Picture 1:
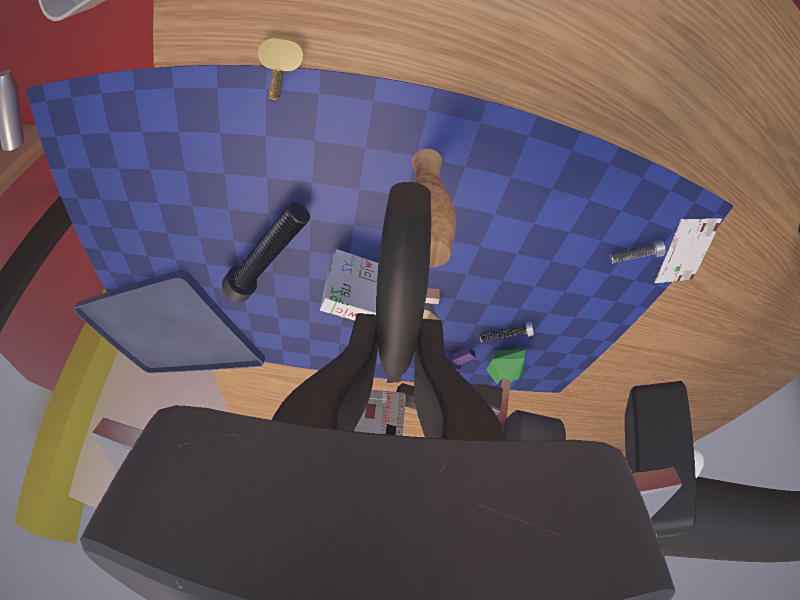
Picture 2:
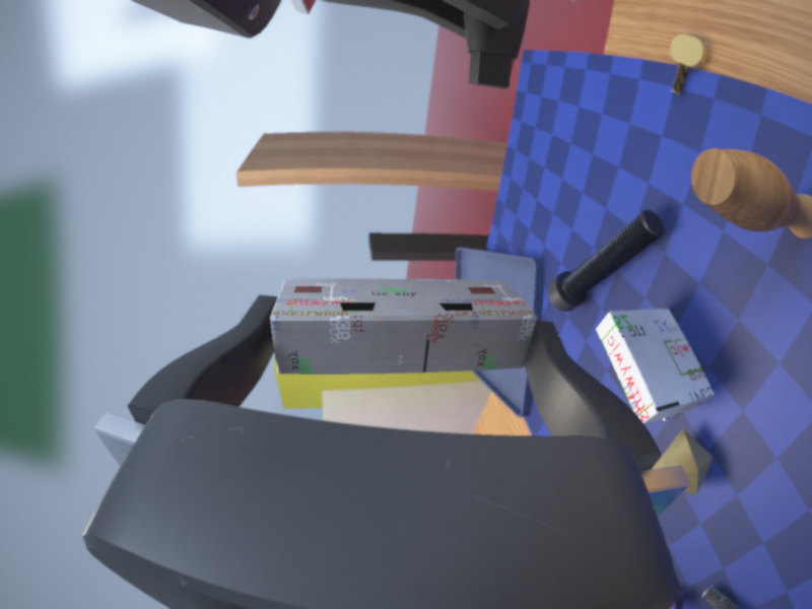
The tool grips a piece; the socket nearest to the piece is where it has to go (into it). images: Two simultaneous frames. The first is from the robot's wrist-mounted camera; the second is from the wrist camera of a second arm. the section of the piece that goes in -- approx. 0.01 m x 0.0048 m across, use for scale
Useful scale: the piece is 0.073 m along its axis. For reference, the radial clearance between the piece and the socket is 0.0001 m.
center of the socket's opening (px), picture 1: [390, 433]
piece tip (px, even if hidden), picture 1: [394, 371]
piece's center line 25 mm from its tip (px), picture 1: [398, 332]
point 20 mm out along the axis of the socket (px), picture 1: [391, 419]
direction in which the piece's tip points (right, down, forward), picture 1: [-0.05, 0.63, 0.77]
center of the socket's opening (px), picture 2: [457, 306]
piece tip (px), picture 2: [490, 86]
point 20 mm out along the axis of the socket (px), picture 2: [466, 240]
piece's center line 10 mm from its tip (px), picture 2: [493, 48]
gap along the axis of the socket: 61.2 mm
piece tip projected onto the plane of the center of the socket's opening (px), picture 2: [463, 307]
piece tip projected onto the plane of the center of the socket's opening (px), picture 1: [391, 430]
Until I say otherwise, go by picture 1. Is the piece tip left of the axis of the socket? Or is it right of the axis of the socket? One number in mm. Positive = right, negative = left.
0.4
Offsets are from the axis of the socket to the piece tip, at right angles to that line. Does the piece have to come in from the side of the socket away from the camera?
Yes
